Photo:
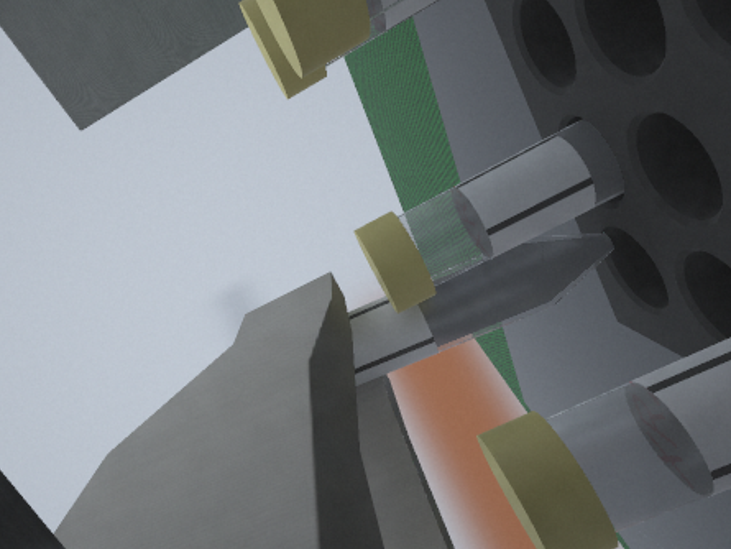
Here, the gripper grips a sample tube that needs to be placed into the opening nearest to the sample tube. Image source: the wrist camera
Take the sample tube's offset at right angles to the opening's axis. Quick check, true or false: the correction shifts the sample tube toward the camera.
True

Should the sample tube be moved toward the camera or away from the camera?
toward the camera

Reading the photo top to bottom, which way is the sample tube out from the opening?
Toward the top

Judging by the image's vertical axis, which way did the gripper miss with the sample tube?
Up

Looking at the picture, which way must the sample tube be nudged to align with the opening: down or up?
Down

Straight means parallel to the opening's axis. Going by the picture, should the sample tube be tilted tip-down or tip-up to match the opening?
tip-up

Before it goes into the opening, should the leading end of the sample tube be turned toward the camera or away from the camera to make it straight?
away

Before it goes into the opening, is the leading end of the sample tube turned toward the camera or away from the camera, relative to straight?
toward
